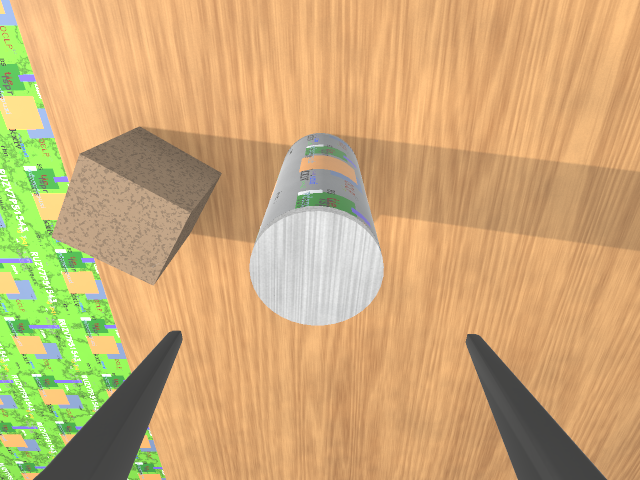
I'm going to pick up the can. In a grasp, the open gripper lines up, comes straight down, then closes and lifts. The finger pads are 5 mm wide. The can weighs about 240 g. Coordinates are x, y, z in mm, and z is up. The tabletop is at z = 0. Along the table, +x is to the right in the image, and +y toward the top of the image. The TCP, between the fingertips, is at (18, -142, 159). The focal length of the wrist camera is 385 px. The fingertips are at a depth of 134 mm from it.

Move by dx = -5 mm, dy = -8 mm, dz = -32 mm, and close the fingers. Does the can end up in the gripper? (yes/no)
no

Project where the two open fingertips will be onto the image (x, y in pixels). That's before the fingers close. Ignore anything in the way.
(197, 300) and (427, 302)

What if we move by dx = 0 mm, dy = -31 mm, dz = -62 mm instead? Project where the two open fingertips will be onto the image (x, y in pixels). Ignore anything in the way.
(230, 300) and (417, 301)

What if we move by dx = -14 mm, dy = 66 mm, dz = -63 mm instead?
(173, 108) and (411, 109)

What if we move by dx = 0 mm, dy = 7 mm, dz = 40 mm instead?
(124, 421) and (523, 426)

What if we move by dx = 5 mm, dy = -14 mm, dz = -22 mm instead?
(217, 326) and (455, 328)
